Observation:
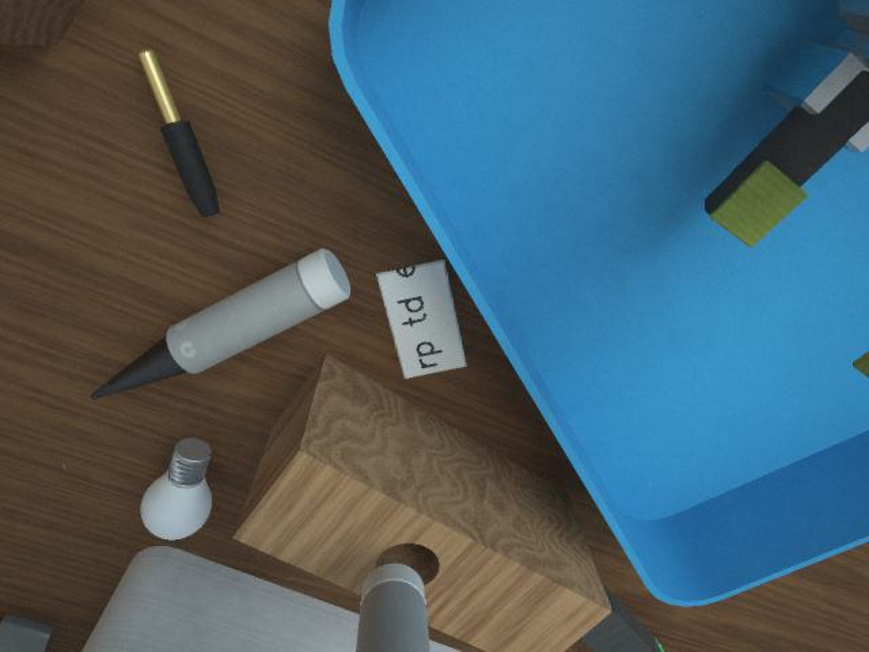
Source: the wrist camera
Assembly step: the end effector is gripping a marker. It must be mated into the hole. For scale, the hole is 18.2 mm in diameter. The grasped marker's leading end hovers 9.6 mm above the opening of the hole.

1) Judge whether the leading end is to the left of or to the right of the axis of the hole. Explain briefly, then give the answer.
Leading end at (393, 590), hole at (407, 566)
Gap along the axis ≈ 9.6 mm
Pushed straight in, it lands at (393, 561)
Its miss has a component of 13.7 px left
Scale that way ≈ 3.55 px/mm
Offset = 13.7 / 3.55 = 3.9 mm
Answer: Left
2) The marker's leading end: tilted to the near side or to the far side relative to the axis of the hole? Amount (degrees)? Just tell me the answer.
Far side, 19°
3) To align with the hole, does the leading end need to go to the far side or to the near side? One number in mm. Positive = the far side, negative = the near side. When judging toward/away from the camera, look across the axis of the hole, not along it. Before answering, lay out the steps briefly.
Leading end at (393, 590), hole at (407, 566)
Gap along the axis ≈ 9.6 mm
Pushed straight in, it lands at (393, 561)
Its miss has a component of 5.6 px to the near side
Scale that way ≈ 2.55 px/mm
Offset = 5.6 / 2.55 = 2.2 mm
Answer: 2.2
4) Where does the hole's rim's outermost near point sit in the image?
(408, 543)
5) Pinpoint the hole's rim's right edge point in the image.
(439, 566)
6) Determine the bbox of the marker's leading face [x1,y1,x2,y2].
[365, 565, 420, 616]
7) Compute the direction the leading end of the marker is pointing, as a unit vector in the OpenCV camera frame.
[-0.07, -0.11, 0.99]
